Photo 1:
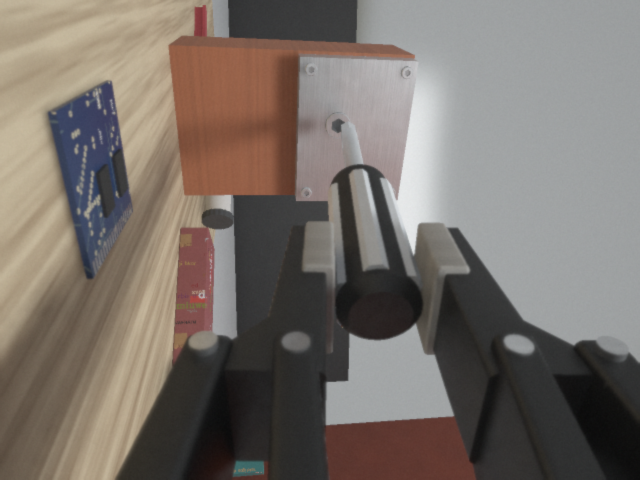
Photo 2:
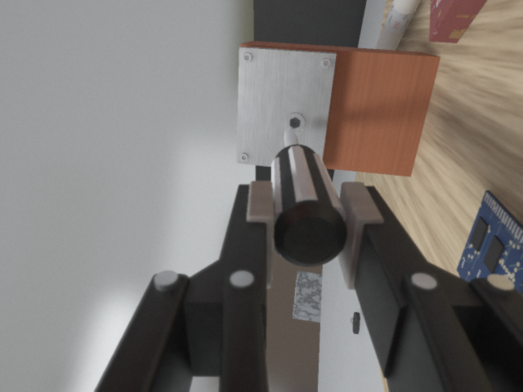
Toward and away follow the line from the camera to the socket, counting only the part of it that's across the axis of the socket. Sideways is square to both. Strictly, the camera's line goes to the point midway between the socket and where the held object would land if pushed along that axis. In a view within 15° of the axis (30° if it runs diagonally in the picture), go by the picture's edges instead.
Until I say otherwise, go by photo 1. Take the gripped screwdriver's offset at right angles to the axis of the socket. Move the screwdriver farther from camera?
Yes
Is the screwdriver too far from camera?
No
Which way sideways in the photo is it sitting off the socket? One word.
right
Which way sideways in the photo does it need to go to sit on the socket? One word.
left
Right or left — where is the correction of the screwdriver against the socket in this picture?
Left
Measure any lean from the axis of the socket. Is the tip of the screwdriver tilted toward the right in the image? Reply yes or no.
yes
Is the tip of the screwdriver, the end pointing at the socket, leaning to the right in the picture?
Yes
